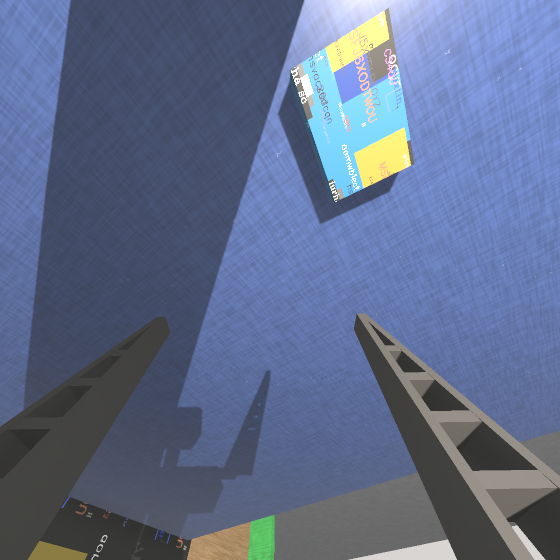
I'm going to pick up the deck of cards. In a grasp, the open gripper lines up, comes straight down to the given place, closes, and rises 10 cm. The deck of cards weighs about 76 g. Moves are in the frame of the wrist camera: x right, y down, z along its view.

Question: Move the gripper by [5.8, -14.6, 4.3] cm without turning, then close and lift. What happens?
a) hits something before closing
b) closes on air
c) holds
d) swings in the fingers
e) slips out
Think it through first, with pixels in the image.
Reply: Open fingertips: [281, 107] and [414, 105]
Their height above the table: 0.7 cm
Way in: clear.
The fingers overlap it by 1.0 cm from their tips.
Width at the pads: 7.3 cm
Once gripped, the pads press on it about 25° from head-on.
Weight: about 76 g
Center of mass: [353, 123], 1.2 cm horizontally from the middle of where it's gripped
The pads can hold that.
Answer: c

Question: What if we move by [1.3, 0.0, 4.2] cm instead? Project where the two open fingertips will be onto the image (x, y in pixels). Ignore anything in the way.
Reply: [217, 312] and [351, 309]

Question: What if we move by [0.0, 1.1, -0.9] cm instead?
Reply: [157, 353] and [362, 350]

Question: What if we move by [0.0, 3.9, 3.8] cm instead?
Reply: [197, 369] and [335, 367]

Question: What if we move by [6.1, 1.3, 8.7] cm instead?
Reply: [284, 318] and [386, 316]

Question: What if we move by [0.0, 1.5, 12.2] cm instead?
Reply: [228, 314] and [314, 313]

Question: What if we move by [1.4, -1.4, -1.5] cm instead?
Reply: [182, 299] and [401, 295]

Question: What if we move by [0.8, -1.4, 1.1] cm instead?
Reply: [193, 295] and [362, 292]

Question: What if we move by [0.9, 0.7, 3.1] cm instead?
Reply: [207, 325] and [352, 322]
